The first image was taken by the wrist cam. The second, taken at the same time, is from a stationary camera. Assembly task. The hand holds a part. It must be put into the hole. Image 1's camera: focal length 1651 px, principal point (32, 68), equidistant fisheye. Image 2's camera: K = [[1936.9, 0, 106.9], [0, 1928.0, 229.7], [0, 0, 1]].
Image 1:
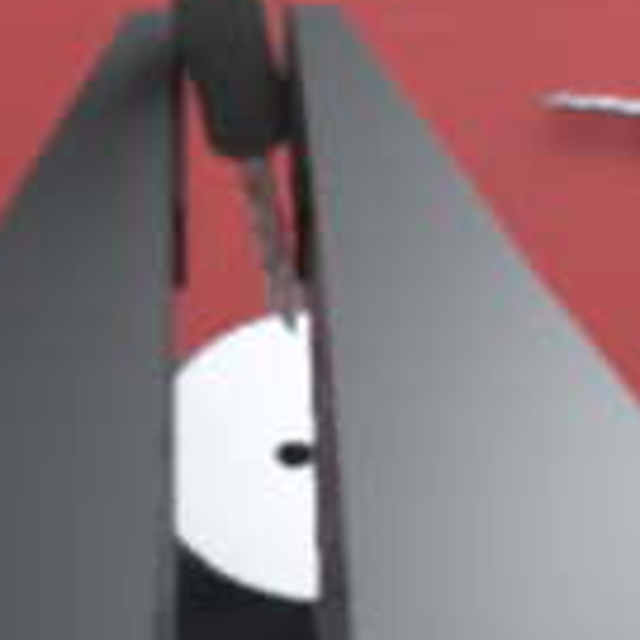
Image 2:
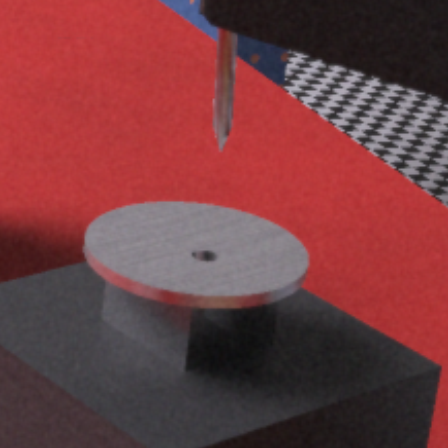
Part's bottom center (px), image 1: (293, 338)
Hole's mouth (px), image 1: (293, 454)
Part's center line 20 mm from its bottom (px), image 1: (257, 173)
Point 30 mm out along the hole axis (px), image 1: (300, 250)
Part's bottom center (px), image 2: (221, 150)
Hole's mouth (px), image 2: (205, 255)
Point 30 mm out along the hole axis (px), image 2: (226, 80)
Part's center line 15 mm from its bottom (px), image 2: (225, 66)
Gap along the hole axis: 19 mm
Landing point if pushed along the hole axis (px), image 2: (207, 257)
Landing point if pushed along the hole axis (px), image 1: (290, 457)
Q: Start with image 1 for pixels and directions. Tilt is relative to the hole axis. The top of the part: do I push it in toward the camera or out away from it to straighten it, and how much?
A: In toward the camera, 5 degrees
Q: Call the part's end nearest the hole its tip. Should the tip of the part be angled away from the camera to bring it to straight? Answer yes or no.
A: yes
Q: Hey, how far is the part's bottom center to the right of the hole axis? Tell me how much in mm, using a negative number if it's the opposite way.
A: 0
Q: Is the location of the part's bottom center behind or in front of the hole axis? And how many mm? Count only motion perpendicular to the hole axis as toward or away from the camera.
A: 0 mm
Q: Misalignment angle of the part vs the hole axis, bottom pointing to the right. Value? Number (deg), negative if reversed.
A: 10
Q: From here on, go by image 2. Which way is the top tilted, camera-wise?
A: Toward the camera.
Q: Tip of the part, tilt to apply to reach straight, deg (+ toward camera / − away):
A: 10°
